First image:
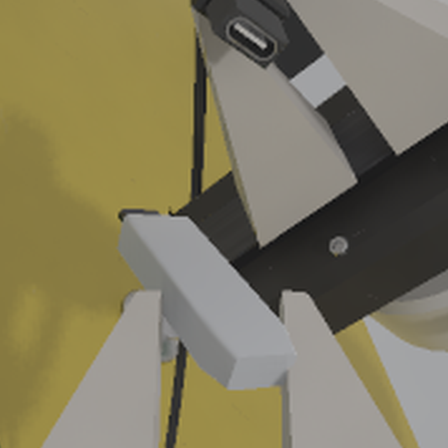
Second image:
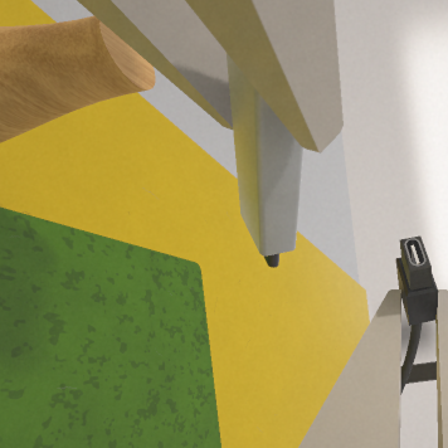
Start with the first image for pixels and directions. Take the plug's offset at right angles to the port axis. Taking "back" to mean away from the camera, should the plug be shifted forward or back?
forward

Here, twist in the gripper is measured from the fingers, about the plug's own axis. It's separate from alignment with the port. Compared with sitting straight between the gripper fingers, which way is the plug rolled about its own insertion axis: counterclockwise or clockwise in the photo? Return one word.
clockwise

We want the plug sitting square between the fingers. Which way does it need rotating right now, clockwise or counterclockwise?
It needs rotating counterclockwise, by 16°.

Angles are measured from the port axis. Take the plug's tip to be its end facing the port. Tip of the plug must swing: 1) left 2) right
2

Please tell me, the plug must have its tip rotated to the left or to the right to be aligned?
To the right.

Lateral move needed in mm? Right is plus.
26 mm

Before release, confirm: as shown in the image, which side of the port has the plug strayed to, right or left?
Left

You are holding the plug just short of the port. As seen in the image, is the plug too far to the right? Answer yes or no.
No

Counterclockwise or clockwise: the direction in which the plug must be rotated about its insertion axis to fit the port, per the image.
clockwise

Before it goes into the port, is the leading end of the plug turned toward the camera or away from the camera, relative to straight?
away

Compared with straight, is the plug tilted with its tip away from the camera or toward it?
It's tilted with its tip away from the camera.
